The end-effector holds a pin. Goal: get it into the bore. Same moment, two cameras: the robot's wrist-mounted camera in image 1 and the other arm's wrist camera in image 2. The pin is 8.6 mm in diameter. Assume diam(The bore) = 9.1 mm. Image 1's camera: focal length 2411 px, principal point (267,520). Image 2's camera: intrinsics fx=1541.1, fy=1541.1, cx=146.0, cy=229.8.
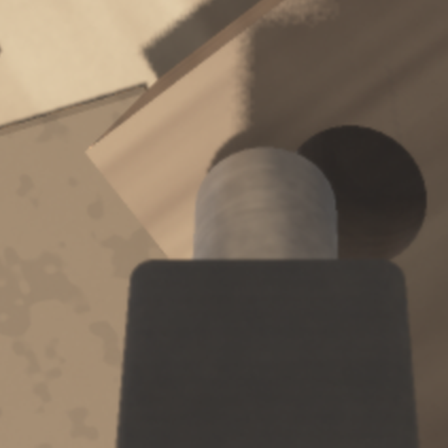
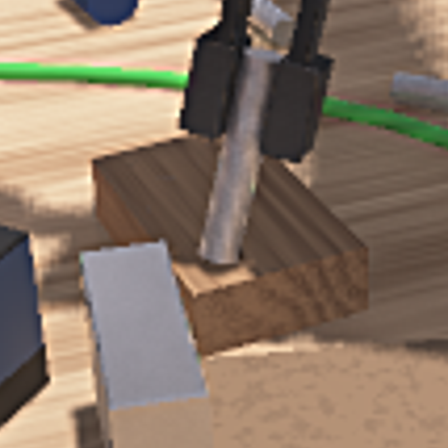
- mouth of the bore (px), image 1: (354,197)
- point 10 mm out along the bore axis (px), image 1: (319,251)
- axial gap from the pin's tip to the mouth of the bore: 2 mm
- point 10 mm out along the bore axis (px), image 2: (220,212)
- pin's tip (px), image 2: (218,255)
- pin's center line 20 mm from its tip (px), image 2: (238,169)
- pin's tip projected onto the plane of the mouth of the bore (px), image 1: (274,197)
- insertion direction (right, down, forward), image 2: [0.08, 0.85, 0.52]
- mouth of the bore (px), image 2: (223,252)
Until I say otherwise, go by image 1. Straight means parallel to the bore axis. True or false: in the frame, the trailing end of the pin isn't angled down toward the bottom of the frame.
False
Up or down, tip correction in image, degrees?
Down 12°
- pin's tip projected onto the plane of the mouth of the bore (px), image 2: (219,264)
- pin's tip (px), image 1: (265,209)
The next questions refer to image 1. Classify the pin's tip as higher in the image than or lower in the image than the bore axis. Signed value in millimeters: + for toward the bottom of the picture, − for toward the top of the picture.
0
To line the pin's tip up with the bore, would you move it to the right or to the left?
right
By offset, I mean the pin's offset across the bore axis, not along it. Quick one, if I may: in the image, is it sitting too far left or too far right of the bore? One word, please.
left
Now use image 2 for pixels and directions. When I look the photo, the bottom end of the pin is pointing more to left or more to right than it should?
left
